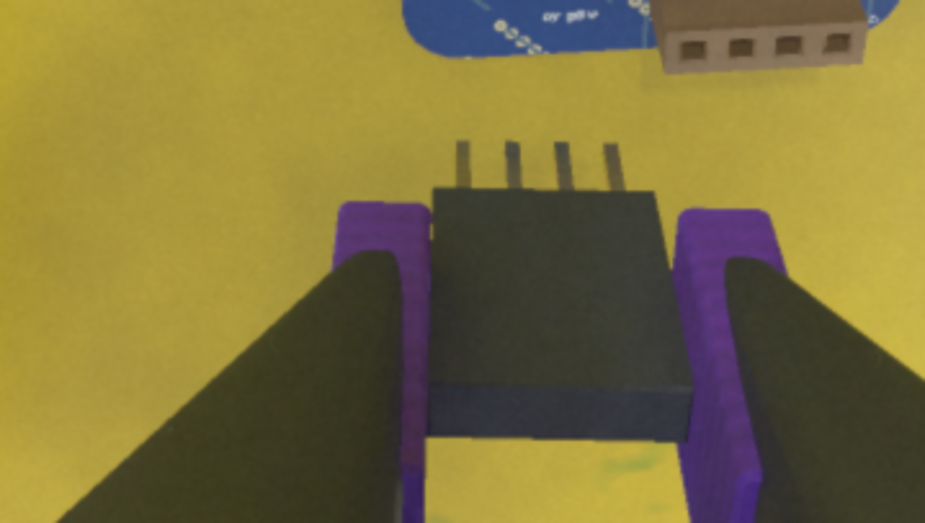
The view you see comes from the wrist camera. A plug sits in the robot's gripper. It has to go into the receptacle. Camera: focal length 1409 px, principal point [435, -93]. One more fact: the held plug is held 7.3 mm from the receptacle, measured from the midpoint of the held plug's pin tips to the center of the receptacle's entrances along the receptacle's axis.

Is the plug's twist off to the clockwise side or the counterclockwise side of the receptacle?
clockwise
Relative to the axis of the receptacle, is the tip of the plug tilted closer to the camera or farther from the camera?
farther
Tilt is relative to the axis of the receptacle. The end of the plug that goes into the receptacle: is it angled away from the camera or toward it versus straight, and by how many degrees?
Away from the camera, 9°
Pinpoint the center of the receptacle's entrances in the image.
[765, 48]
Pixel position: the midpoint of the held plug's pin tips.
[536, 147]
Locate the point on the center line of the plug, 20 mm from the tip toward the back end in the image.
[547, 277]
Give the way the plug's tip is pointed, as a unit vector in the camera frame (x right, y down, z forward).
[0.01, -0.44, 0.90]
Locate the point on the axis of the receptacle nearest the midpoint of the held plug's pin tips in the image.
[781, 95]
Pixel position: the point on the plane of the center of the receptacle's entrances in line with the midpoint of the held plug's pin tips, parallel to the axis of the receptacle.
[530, 99]
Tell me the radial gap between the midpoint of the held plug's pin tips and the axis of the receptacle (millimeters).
25.5
